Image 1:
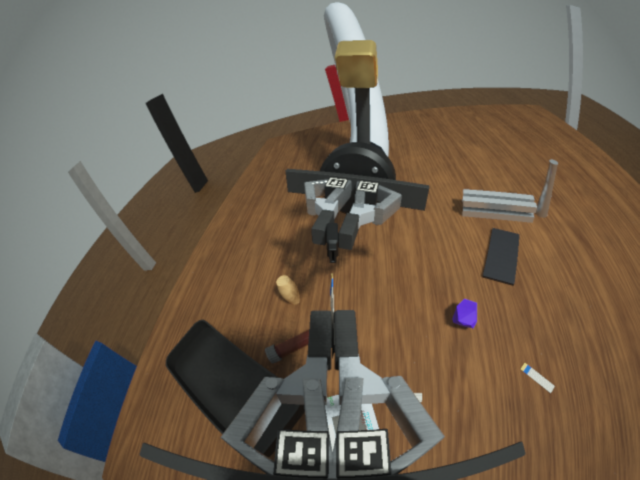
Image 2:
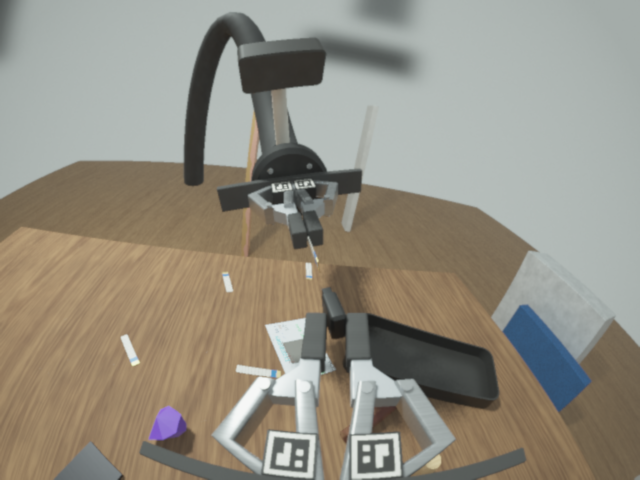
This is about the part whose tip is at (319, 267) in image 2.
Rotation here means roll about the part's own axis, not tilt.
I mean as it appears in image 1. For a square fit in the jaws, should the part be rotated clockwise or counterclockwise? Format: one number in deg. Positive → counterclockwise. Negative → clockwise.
+7

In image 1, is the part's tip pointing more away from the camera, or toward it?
away
